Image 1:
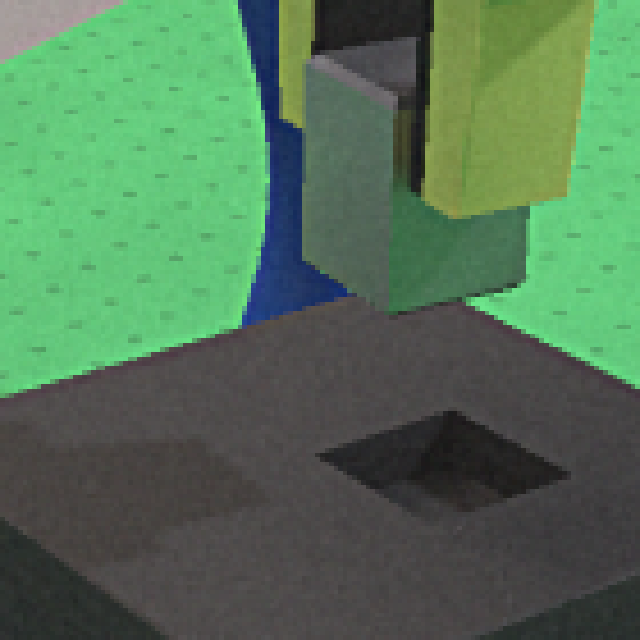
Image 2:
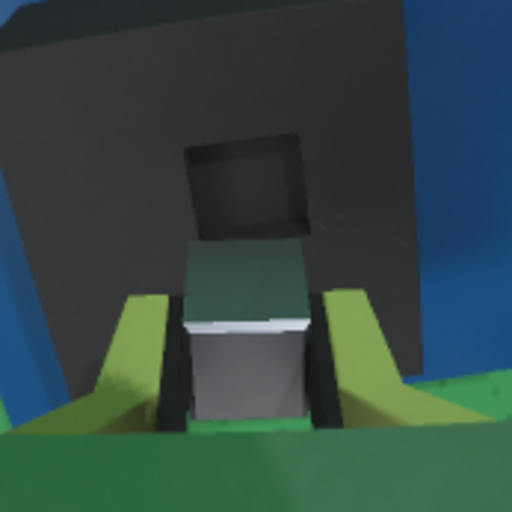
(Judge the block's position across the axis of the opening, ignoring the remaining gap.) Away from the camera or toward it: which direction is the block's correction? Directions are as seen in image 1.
Away from the camera.
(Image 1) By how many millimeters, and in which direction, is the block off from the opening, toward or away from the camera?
1.9 mm toward the camera
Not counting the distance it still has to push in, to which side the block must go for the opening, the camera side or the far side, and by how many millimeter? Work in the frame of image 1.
To the far side, 1.9 mm.
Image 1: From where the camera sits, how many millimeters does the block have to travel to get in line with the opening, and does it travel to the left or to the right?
4.2 mm, to the right
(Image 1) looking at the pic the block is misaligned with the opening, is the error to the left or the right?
to the left
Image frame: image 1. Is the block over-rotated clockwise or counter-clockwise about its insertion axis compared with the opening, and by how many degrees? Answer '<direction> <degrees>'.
clockwise 7.1
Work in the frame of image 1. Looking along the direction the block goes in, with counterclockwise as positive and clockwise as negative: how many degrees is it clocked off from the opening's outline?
-7.1°
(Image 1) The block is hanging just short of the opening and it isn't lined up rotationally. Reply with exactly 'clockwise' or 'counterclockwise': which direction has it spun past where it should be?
clockwise
